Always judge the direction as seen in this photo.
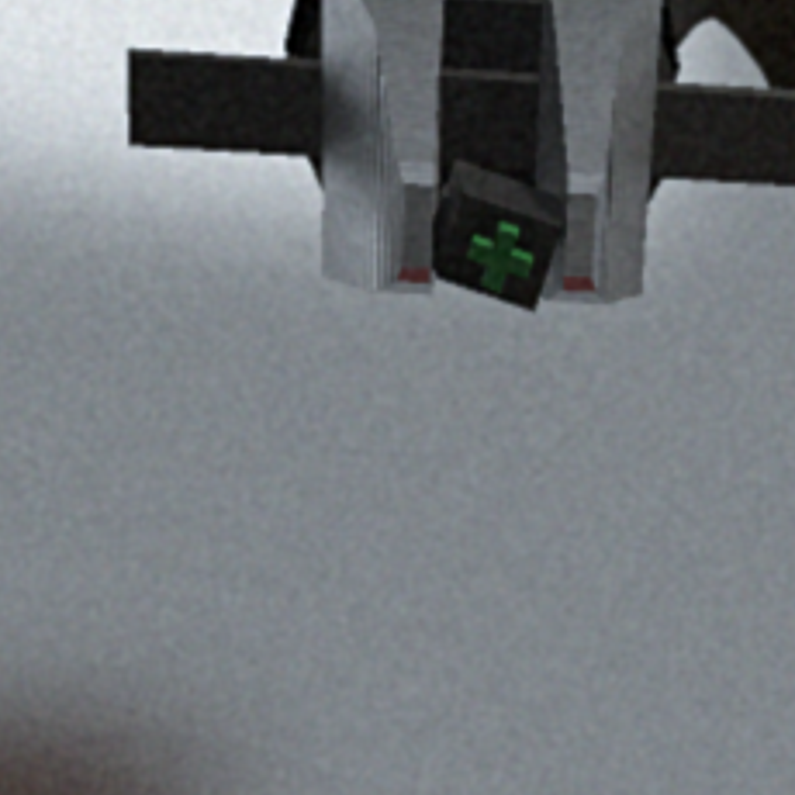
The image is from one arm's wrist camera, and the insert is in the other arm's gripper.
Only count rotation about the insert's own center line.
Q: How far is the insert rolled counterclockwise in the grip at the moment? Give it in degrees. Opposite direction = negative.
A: -15
